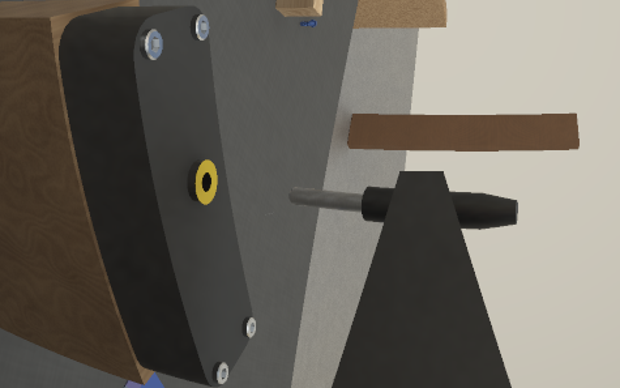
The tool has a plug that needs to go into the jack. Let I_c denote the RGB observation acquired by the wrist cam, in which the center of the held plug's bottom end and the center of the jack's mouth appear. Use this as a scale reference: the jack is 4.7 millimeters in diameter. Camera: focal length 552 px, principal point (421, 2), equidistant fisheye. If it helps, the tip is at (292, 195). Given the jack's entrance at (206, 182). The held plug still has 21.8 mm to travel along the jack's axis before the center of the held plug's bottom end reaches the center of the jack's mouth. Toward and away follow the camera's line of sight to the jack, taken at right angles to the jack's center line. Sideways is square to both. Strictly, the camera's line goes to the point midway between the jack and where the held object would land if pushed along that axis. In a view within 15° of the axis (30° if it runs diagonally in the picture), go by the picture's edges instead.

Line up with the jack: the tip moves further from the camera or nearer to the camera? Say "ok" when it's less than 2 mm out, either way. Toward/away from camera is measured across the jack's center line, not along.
ok
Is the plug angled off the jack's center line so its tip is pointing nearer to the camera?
No
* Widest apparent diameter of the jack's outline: 20 px
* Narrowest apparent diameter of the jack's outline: 9 px
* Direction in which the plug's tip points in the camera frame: [-0.96, 0.04, 0.27]
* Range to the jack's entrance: 13.4 cm
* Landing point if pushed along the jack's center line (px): (206, 186)
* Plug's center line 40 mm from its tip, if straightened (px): (475, 203)
